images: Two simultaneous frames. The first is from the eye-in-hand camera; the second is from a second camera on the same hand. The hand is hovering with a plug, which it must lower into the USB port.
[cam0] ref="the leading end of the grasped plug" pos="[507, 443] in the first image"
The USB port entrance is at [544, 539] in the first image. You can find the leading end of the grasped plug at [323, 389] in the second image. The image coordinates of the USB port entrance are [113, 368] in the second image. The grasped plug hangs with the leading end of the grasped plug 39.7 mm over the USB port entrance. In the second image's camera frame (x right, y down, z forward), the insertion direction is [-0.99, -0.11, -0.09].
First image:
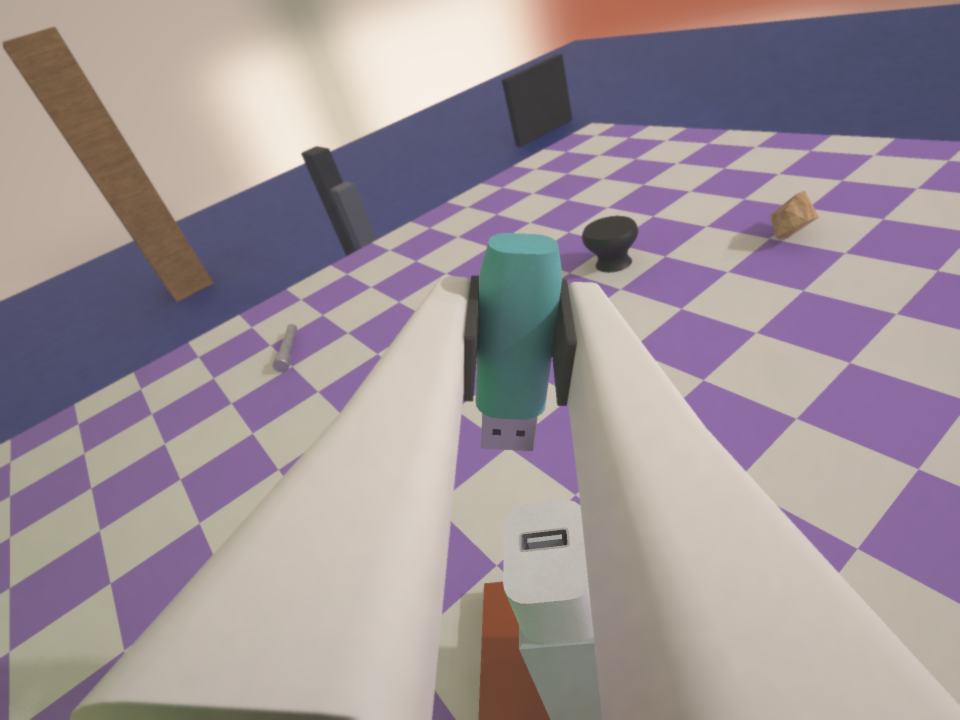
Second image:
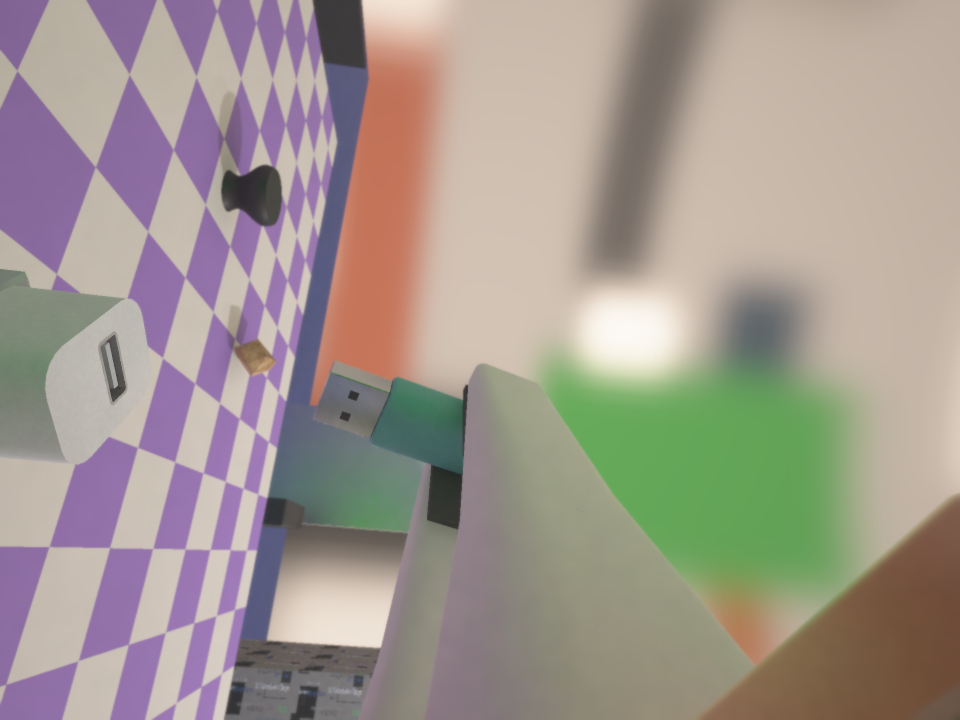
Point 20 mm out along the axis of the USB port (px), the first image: [529, 492]
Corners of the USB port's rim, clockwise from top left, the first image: [521, 534], [566, 529], [567, 545], [521, 550]
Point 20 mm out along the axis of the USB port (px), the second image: [221, 380]
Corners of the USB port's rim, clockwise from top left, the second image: [99, 346], [114, 333], [126, 389], [112, 403]
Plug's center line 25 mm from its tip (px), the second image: [442, 430]
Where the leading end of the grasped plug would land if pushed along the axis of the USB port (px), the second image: [108, 367]
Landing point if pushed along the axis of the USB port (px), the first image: [540, 544]

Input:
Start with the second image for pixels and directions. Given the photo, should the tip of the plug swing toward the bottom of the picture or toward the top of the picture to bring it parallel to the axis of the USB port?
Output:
Down

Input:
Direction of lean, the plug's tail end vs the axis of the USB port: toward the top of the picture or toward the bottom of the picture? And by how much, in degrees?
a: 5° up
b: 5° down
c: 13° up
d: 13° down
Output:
d

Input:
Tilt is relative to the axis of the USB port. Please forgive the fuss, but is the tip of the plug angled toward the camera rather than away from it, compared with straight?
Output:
Yes

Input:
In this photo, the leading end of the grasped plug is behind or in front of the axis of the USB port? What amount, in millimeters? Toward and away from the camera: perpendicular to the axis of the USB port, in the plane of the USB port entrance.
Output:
In front, 1.8 mm

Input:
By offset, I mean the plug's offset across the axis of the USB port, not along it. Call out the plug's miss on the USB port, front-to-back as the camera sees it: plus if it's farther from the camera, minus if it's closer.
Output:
-1.8 mm

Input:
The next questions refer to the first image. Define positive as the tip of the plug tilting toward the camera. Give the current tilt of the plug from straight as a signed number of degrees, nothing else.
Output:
-4

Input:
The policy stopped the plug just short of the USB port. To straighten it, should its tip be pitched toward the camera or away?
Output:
Its tip should be pitched toward the camera.
